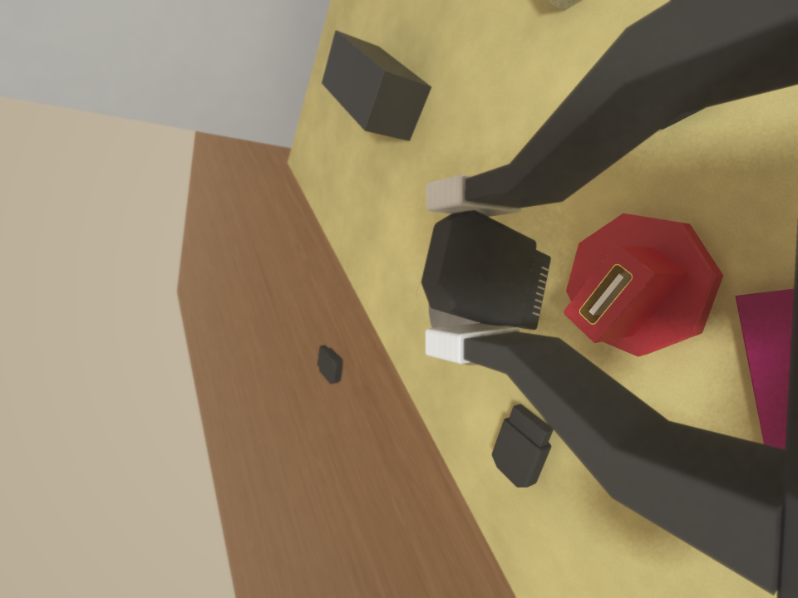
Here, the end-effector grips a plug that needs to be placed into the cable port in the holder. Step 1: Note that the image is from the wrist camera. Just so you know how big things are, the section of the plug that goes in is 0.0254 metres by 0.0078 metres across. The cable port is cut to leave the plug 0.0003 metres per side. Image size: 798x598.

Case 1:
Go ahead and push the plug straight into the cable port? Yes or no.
No. Swing the plug's back end 16.2° toward the bottom of the picture, pivoting on its leading end. Twist it 37.4° clockwise, as seen from its back end. Move the plug 2.4 mm toward the bottom of the picture and 2.3 mm to the far side. Then slide it straight in.
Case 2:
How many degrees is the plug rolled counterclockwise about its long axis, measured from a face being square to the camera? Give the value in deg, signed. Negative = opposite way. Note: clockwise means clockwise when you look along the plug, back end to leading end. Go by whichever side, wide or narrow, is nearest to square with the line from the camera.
15.2
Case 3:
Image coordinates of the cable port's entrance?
[604, 295]
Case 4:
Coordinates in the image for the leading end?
[535, 292]
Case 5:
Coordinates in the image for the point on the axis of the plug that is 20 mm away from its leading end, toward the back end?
[494, 276]
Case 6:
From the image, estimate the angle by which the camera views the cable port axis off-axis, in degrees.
28.4
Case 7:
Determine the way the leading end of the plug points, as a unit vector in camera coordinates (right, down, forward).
[0.80, 0.24, 0.55]
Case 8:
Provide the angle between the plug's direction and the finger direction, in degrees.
92.3
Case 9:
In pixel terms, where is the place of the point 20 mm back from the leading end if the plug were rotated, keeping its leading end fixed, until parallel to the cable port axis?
[494, 294]
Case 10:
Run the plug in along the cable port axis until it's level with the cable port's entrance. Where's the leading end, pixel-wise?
[609, 288]
